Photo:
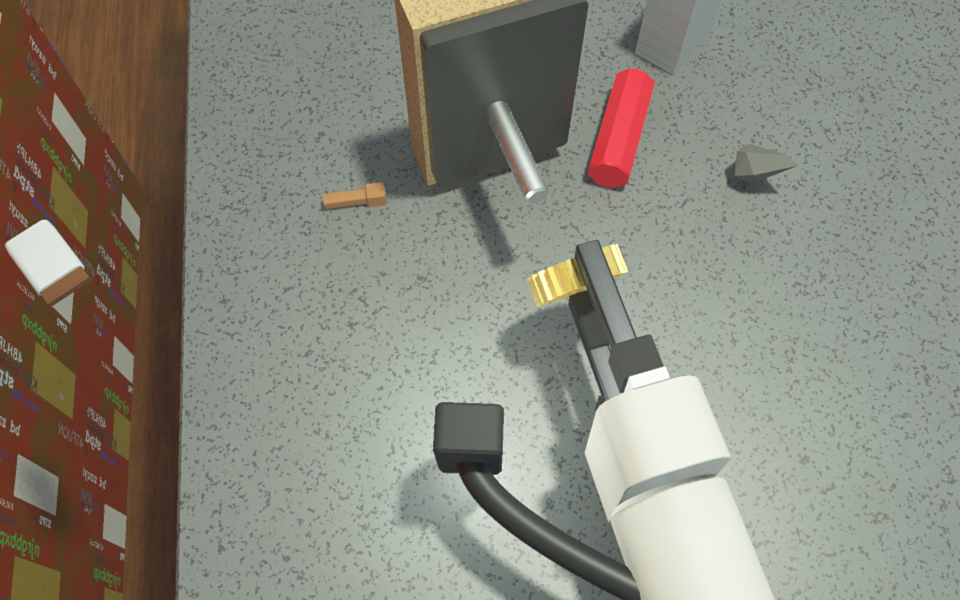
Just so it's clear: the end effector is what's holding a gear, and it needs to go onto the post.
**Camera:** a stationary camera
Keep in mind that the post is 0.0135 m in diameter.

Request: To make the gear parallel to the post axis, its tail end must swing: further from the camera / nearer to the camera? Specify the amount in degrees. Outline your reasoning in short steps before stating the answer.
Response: If it were straight, the gear would be seen about 67° from end-on
It's seen about 85° from end-on
Its tail end leans 85 - 67 = 18° further from the camera, so its leading end points nearer to the camera
So: 18° nearer
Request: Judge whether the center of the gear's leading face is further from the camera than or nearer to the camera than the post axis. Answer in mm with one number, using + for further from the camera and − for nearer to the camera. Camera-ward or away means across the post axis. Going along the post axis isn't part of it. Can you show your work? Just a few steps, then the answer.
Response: Leading end at x=571, y=262, post at x=537, y=196
Gap along the axis ≈ 40.5 mm
Pushed straight on, it lands at x=542, y=199
Its miss has a component of 4.2 px further from the camera
Scale that way ≈ 0.89 px/mm
Offset = 4.2 / 0.89 = 4.7 mm
So: 4.7
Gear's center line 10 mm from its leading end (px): x=578, y=280
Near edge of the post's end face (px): x=535, y=192
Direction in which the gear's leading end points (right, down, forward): [-0.35, -0.93, 0.07]
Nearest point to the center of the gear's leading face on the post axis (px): x=567, y=260
